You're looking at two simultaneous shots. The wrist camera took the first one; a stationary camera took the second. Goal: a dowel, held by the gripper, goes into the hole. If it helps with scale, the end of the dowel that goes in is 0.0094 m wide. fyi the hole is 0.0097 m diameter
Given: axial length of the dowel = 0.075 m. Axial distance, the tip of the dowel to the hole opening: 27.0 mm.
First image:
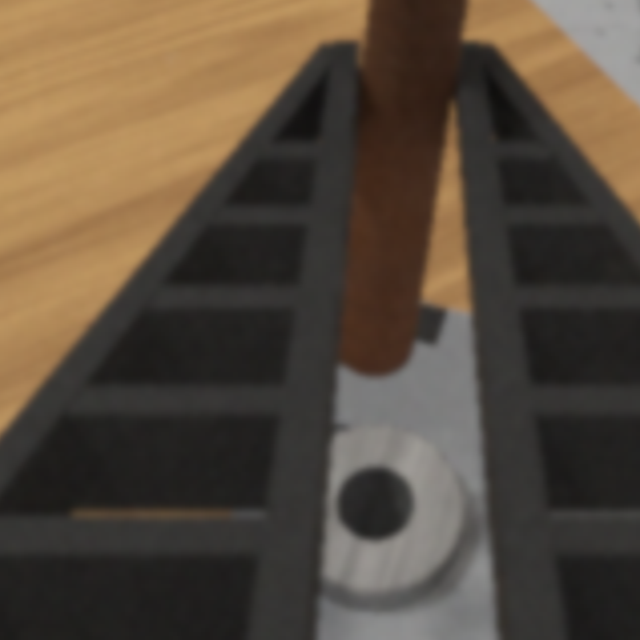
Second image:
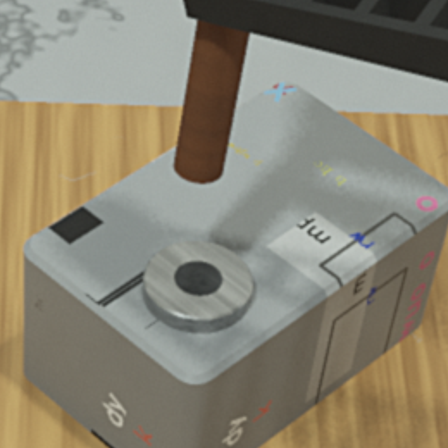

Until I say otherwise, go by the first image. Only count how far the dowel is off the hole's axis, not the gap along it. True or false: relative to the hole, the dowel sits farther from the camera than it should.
True
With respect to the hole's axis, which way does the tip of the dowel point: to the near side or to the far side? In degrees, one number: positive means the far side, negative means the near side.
1
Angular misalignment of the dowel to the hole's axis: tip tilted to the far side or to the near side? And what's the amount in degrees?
1° to the far side
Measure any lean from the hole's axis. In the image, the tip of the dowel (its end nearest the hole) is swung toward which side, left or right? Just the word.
left
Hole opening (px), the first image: (375, 502)
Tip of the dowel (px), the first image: (373, 341)
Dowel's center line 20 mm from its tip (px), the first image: (388, 222)
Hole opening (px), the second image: (198, 278)
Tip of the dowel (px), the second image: (198, 168)
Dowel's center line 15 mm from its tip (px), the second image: (210, 99)
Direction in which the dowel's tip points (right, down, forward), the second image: [-0.10, 0.62, 0.78]
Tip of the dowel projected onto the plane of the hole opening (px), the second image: (186, 273)
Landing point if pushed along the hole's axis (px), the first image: (376, 481)
